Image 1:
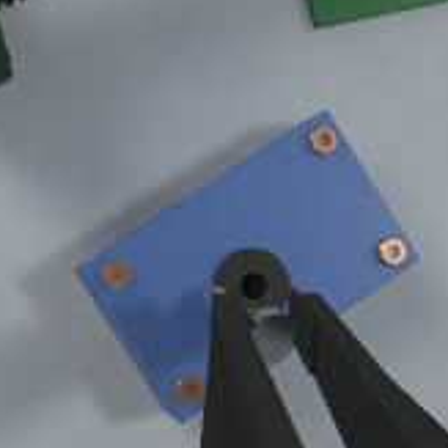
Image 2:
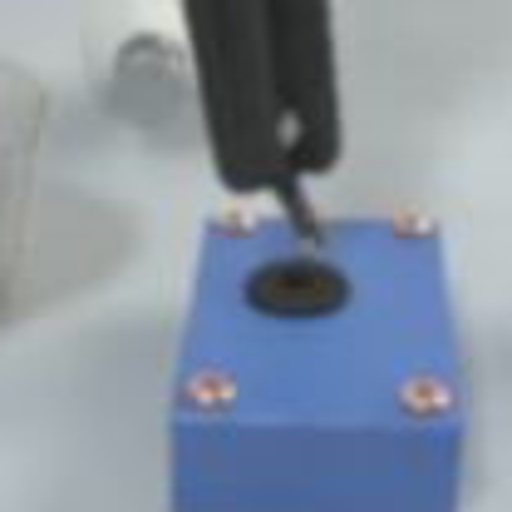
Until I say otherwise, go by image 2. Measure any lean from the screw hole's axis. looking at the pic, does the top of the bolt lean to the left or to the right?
left
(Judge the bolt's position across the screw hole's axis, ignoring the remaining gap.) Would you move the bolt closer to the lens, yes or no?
Yes
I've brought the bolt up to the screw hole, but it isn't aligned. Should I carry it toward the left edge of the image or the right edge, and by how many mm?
The left edge, 3.4 mm
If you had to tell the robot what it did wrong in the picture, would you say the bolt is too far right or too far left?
I'd say it's too far right.
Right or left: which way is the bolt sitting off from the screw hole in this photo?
right
